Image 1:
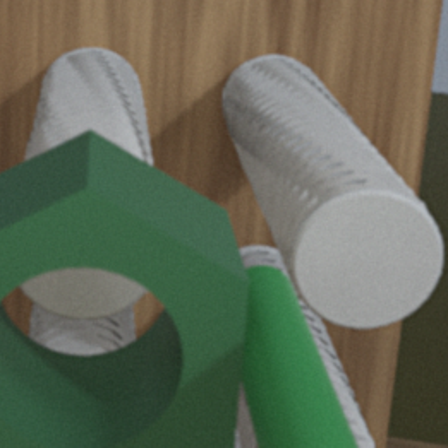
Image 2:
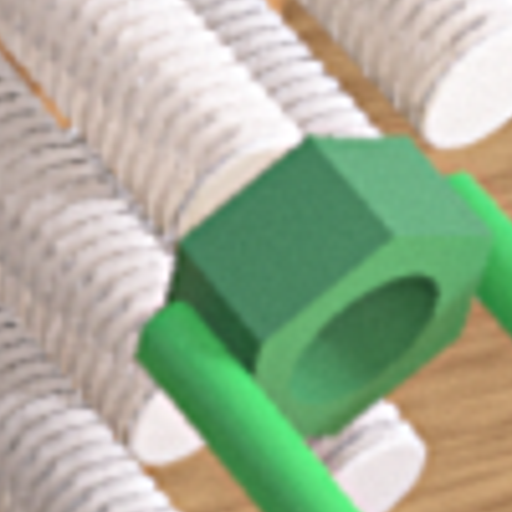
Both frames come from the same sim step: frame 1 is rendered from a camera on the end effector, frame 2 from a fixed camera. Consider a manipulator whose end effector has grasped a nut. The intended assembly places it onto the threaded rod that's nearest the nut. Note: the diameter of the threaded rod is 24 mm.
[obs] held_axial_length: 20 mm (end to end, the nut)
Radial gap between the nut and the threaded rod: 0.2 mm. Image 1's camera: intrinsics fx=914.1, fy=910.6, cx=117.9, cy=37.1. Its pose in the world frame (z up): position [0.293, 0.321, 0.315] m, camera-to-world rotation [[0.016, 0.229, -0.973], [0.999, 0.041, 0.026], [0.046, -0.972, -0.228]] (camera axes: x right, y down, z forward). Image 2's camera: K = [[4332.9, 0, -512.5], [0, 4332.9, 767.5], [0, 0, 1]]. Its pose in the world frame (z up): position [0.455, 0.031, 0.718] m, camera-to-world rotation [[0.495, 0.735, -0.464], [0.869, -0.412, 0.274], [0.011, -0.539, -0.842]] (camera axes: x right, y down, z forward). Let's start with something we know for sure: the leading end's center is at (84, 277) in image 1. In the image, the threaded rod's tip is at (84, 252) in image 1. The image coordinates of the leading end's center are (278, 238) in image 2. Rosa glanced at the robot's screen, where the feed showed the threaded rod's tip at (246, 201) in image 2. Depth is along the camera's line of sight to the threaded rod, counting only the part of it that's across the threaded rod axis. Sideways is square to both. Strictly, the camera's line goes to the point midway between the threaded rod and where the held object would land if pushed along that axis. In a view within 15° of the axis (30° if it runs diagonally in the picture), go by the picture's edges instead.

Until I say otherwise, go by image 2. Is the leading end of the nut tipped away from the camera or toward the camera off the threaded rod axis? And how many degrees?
0 degrees
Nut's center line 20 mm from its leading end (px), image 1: (80, 359)
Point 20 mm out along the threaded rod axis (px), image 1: (81, 324)
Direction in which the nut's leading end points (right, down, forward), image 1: [-0.01, -0.24, 0.97]
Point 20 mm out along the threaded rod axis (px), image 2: (330, 299)
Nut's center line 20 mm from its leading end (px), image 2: (363, 338)
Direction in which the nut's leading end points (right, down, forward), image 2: [-0.49, -0.74, 0.46]
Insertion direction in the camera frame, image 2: [-0.49, -0.73, 0.46]
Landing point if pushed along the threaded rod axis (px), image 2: (246, 200)
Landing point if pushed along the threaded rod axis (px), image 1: (85, 252)
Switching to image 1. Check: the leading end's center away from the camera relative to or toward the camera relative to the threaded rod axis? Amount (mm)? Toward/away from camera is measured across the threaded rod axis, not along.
0.0 mm
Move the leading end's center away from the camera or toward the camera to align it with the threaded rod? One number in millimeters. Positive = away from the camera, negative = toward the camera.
0.0
